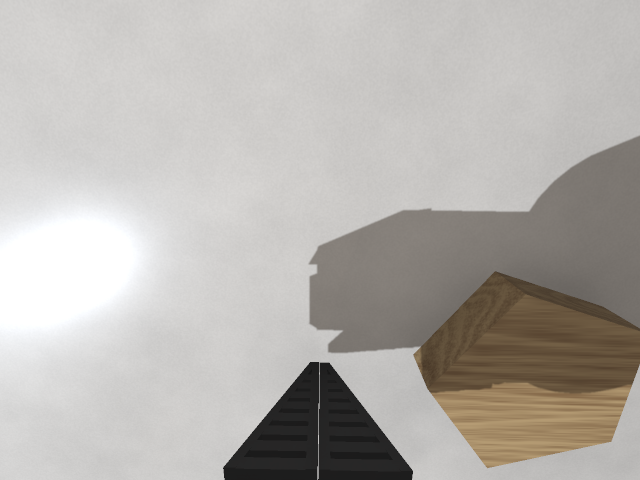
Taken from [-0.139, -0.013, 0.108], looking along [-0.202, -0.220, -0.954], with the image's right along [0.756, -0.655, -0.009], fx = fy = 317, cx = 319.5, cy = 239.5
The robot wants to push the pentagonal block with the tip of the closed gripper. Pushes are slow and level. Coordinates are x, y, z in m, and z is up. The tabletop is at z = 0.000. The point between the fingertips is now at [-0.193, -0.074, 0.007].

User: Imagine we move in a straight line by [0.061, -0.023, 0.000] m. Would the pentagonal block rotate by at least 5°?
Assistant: Yes.

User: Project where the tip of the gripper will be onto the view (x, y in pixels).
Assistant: [491, 316]

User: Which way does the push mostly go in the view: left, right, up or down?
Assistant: right

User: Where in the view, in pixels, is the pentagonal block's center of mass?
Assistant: [523, 371]

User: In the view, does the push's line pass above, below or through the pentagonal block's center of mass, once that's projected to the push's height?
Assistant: Above it
